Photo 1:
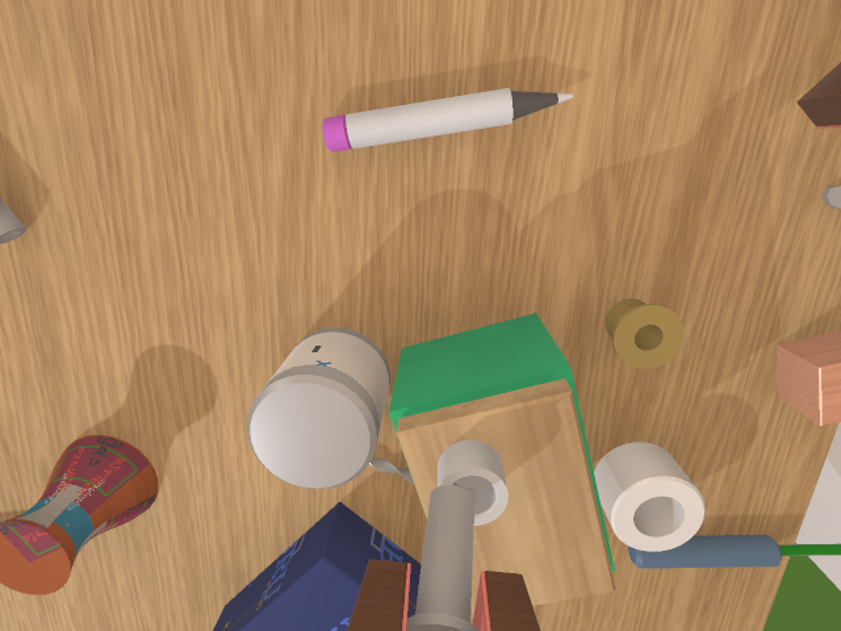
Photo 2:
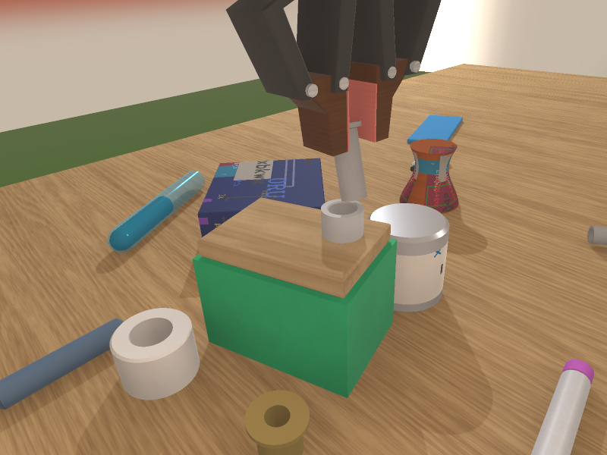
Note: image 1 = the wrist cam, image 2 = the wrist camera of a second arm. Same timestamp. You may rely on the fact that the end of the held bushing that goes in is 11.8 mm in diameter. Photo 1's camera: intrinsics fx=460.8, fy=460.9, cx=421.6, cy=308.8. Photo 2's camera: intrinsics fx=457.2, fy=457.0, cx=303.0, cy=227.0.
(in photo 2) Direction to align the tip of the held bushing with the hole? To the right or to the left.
left
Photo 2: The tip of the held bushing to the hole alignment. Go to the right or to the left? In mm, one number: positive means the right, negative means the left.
-5.4
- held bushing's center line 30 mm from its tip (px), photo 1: (442, 627)
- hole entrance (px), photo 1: (472, 497)
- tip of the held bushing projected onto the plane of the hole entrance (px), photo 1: (451, 490)
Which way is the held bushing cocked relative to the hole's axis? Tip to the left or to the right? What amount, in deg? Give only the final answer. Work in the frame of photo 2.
right, 8.6 degrees
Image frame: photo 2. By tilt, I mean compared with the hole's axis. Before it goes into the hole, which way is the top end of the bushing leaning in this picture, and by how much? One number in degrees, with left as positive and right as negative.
8.6°
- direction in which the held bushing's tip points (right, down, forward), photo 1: [0.13, -0.56, 0.82]
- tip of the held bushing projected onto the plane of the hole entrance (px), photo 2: (354, 205)
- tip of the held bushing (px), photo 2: (354, 198)
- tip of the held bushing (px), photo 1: (452, 498)
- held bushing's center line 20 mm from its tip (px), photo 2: (347, 153)
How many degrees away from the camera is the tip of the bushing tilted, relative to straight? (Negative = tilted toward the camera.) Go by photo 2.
-14.9°
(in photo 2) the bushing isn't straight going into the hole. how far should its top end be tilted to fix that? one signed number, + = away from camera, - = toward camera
-14.9°
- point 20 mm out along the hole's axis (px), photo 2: (341, 165)
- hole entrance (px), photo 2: (342, 207)
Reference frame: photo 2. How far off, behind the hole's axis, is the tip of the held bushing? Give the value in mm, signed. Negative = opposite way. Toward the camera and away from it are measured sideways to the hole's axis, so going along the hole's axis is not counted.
2.8
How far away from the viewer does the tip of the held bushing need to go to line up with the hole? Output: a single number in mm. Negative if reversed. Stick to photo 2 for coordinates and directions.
-2.8
